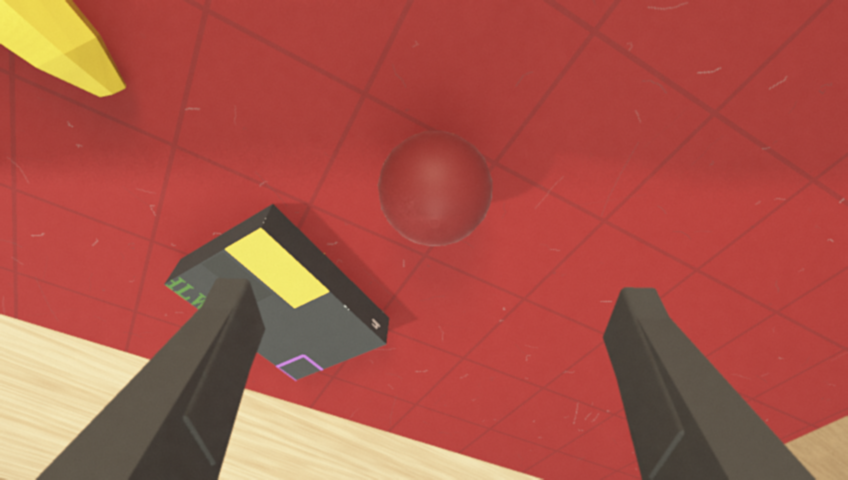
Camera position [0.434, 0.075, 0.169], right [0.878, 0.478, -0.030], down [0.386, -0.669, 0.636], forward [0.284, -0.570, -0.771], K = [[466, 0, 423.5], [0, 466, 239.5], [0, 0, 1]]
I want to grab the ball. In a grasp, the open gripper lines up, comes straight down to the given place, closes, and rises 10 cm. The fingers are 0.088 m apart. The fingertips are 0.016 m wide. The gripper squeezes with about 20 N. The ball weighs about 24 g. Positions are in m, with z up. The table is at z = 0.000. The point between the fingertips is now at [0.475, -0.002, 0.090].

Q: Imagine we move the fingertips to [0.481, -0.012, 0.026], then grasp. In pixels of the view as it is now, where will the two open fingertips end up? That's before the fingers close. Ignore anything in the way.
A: [318, 199] and [554, 203]

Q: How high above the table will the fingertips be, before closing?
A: 0.026 m

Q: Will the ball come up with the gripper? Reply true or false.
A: true

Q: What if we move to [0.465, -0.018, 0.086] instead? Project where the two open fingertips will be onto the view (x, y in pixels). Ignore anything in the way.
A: [206, 317] and [532, 324]

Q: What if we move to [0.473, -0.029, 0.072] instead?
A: [246, 310] and [529, 317]

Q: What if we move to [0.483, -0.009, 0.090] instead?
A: [279, 330] and [614, 338]

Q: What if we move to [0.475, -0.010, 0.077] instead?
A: [264, 288] and [576, 296]

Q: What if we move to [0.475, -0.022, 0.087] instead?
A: [241, 341] and [556, 349]

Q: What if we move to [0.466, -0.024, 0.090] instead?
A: [204, 340] and [528, 348]
